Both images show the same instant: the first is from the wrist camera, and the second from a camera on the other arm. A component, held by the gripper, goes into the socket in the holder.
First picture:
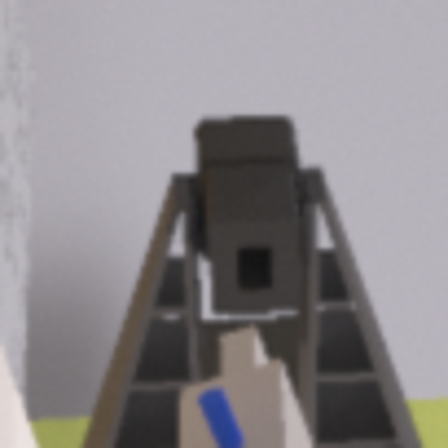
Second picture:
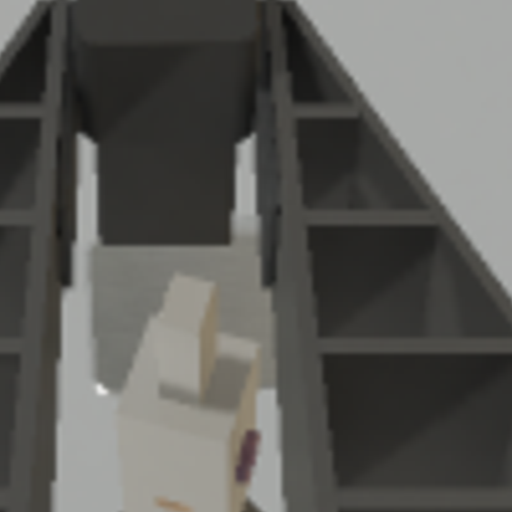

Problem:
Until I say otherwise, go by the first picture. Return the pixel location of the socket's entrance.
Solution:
(255, 269)
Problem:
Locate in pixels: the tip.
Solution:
(245, 350)
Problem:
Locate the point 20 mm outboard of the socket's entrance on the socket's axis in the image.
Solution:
(262, 339)
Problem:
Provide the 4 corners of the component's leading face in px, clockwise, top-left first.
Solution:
(220, 335), (253, 324), (269, 365), (236, 375)
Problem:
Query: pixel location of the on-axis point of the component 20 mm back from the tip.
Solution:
(247, 426)
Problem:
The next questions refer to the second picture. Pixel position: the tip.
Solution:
(186, 302)
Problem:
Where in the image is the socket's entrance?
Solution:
(165, 186)
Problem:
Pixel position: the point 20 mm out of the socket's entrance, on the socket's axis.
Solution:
(164, 290)
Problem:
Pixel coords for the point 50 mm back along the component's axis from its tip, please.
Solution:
(190, 494)
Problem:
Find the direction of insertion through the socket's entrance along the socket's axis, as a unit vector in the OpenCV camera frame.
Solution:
[0.00, -0.71, -0.70]
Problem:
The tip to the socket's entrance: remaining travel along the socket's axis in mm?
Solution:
19 mm
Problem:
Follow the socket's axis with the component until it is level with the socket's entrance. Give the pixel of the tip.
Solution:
(188, 201)
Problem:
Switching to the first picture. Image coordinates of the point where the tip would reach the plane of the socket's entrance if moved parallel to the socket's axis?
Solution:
(239, 282)
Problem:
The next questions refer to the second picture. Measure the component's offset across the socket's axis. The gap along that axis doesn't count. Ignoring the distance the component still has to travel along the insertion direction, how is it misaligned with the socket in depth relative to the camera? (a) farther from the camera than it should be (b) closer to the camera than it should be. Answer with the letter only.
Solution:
b
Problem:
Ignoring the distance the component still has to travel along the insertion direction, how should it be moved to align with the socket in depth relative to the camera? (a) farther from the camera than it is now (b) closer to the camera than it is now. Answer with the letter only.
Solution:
a
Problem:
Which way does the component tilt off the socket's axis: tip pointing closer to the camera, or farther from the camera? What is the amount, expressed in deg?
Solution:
Closer, 2°
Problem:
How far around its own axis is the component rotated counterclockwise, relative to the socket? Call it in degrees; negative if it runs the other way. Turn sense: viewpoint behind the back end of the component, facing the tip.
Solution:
18
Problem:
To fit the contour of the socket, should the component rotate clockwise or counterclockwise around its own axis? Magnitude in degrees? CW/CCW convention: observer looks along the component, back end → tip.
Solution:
Clockwise, 18°
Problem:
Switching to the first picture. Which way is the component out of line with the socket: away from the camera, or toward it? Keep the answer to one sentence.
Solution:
It is out of line away from the camera.
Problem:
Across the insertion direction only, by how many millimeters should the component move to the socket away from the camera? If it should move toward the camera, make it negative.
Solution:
-2 mm
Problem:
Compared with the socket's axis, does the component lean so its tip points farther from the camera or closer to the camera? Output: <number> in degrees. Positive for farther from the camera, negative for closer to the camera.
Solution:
2
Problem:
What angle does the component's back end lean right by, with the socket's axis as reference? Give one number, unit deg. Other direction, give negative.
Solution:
-1
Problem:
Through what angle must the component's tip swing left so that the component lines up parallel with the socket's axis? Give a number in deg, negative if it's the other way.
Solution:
1
